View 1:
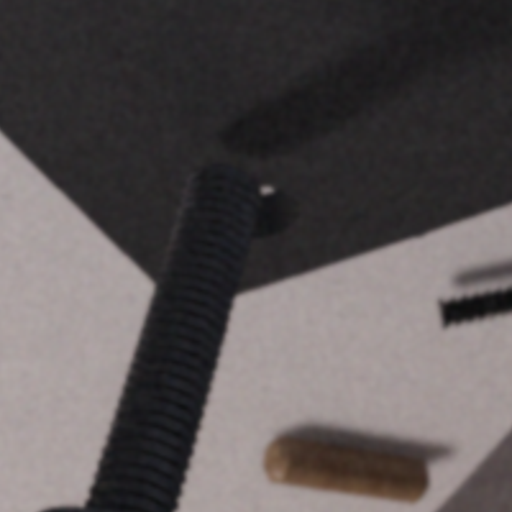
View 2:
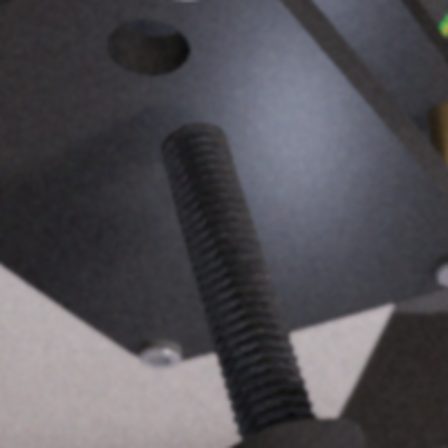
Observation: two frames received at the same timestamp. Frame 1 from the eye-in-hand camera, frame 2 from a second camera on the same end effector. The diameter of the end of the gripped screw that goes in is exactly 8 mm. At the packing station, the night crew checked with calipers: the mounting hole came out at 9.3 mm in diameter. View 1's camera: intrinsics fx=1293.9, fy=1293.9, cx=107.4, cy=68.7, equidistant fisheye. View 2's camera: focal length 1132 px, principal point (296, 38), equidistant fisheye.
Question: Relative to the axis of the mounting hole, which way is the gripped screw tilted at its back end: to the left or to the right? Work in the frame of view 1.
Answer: Left

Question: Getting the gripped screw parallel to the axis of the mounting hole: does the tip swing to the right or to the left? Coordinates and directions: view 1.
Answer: Left

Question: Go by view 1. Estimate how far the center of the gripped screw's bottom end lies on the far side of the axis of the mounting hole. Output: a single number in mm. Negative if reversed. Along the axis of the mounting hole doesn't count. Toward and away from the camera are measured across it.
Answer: -11

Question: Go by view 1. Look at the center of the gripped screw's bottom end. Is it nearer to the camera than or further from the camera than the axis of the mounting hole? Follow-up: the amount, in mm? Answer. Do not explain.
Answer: Nearer, 11 mm
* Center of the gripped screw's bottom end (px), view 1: (225, 187)
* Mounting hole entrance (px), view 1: (257, 213)
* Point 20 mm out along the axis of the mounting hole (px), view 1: (270, 372)
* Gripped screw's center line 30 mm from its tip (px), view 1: (148, 449)
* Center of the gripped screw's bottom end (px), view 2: (193, 143)
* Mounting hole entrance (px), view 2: (148, 48)
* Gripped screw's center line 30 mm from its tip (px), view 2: (260, 369)
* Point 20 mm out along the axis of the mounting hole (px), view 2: (131, 196)
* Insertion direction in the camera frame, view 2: [0.00, -0.73, 0.68]
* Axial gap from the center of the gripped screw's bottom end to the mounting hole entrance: 5 mm
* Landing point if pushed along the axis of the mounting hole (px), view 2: (195, 111)
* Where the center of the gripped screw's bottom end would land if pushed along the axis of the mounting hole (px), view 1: (223, 150)
